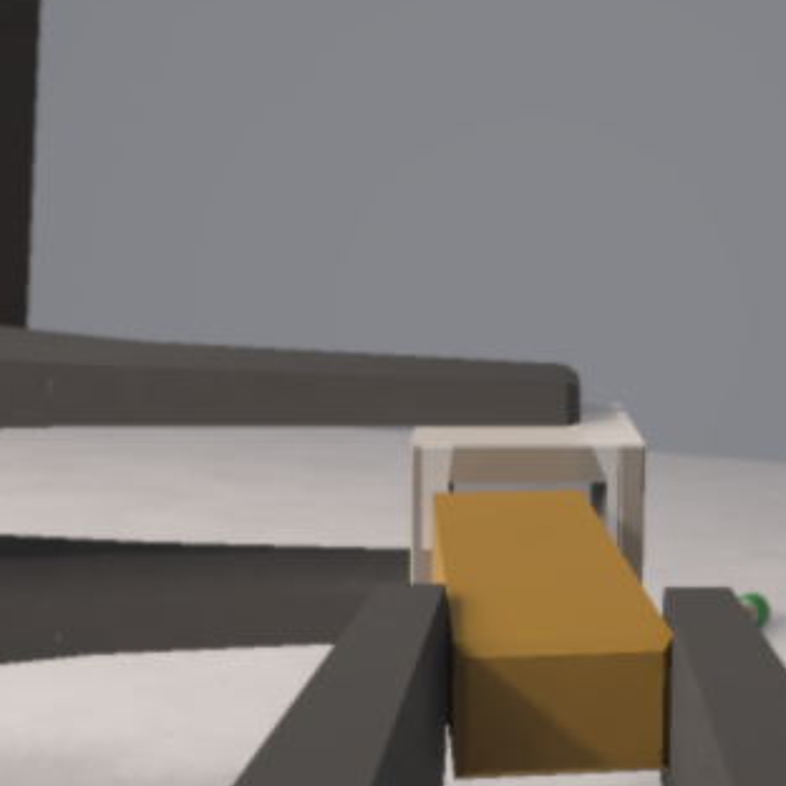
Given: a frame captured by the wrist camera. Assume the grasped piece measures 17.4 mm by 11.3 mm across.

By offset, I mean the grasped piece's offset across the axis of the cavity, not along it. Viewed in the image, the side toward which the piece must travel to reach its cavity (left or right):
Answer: Right
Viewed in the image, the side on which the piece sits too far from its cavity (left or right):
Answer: Left
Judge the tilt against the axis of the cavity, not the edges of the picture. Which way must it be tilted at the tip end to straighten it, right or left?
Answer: right
